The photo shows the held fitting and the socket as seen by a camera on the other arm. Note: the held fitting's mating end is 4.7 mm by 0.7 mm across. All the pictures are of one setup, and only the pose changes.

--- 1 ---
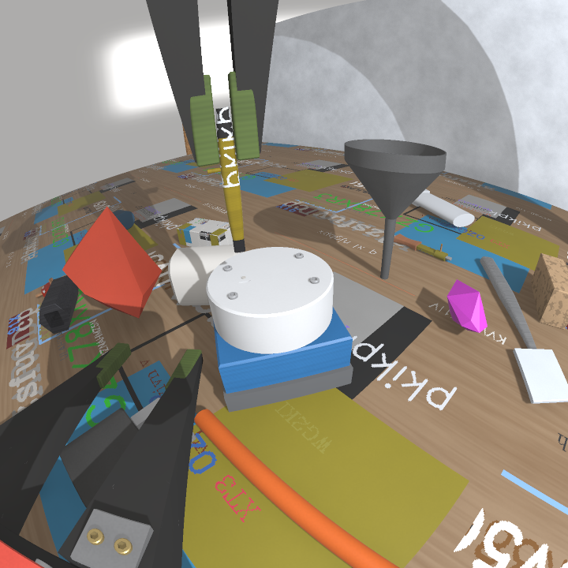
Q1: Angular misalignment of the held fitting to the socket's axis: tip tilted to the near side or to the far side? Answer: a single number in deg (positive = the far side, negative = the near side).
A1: 0
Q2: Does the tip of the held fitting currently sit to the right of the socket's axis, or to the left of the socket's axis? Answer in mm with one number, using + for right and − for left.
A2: 0
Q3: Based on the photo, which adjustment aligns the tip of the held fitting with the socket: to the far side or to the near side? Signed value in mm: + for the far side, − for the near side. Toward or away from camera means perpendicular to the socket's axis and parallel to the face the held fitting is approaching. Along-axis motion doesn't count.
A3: 0

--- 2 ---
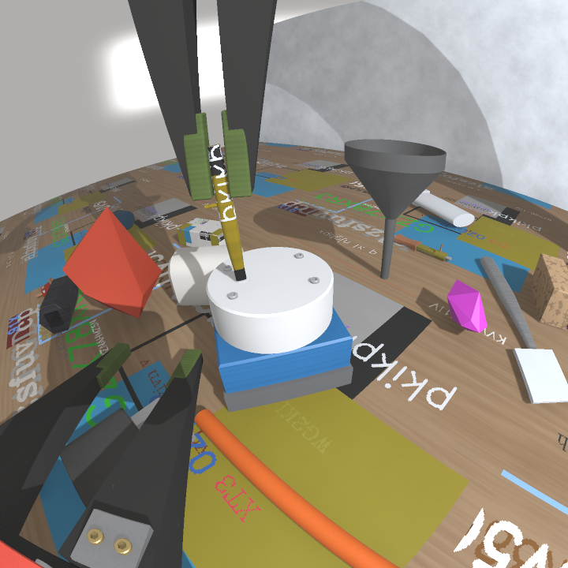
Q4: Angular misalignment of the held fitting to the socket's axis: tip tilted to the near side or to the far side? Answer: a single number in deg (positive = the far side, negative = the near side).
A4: -1
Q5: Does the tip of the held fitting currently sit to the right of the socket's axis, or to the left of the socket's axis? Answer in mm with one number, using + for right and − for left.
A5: -1
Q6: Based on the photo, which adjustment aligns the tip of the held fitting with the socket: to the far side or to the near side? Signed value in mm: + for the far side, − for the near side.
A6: 0

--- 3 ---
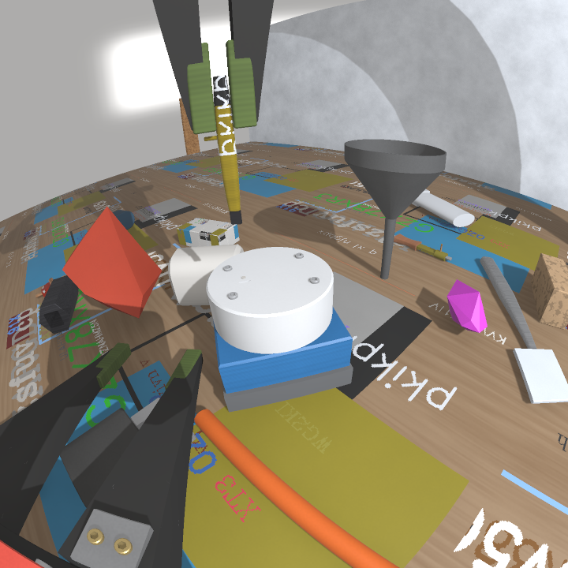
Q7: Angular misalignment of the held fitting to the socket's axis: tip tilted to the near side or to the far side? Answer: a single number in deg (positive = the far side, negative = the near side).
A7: 0
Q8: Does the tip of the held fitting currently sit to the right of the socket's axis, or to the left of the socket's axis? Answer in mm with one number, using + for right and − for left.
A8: 0
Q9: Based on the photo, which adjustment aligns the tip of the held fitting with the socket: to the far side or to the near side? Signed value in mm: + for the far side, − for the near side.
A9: -1

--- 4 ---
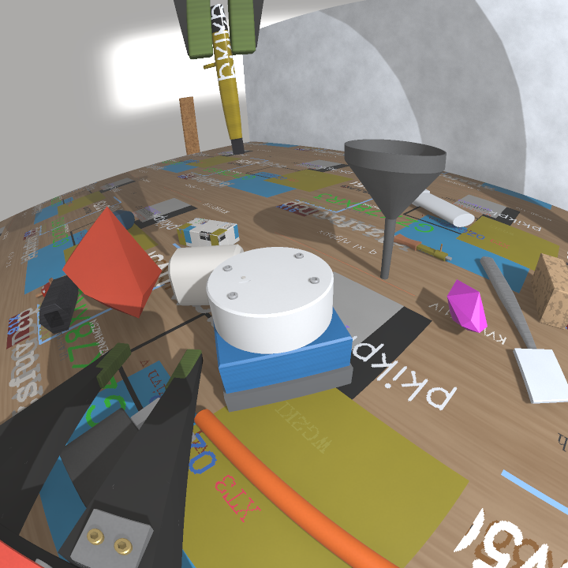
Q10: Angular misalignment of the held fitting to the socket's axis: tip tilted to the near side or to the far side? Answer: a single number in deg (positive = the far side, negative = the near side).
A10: -2
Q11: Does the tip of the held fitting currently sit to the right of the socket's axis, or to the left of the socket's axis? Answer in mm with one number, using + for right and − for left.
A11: +4
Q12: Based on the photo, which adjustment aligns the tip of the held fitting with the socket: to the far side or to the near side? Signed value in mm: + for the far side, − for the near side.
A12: 0

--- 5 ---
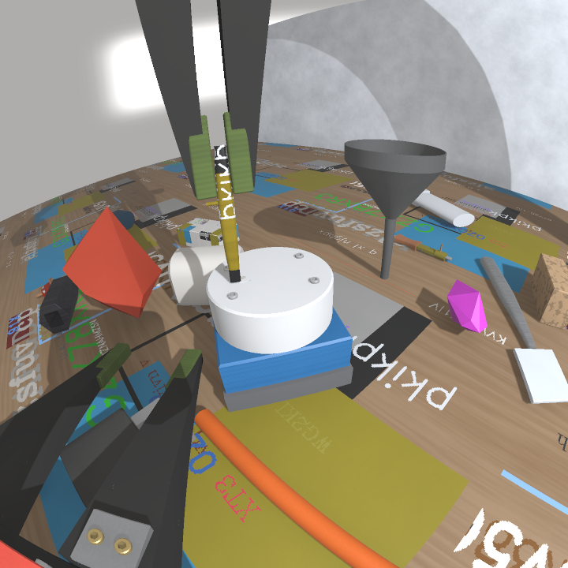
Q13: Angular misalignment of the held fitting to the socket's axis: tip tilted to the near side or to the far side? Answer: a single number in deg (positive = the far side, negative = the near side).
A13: -10
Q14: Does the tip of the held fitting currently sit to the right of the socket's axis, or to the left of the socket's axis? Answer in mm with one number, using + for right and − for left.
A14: -4
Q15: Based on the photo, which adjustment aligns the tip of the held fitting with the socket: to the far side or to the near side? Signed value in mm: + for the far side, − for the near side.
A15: 0

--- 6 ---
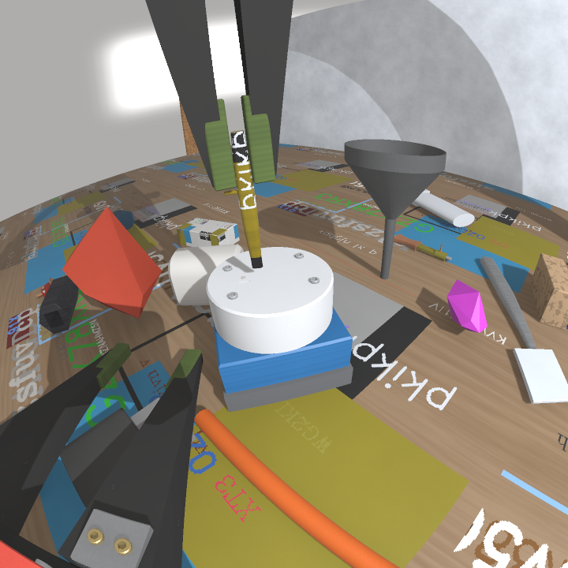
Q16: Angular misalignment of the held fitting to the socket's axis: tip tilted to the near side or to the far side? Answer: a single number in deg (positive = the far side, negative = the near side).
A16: +3
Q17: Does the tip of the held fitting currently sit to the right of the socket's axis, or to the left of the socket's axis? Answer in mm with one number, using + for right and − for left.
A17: +6
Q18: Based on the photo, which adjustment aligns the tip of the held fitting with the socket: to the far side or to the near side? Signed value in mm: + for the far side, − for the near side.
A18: -1

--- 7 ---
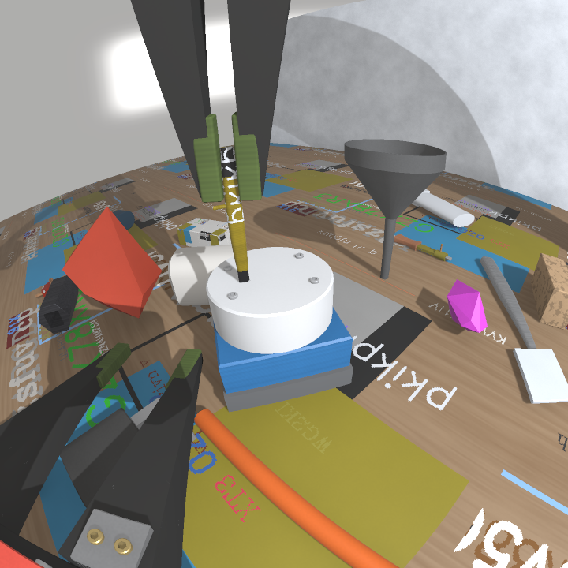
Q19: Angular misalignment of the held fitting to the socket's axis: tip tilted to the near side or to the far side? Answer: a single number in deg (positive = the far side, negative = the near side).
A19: 0
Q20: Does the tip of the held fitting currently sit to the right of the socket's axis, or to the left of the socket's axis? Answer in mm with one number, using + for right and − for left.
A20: 0
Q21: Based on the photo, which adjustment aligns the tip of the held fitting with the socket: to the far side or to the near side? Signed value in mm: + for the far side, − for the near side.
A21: 0
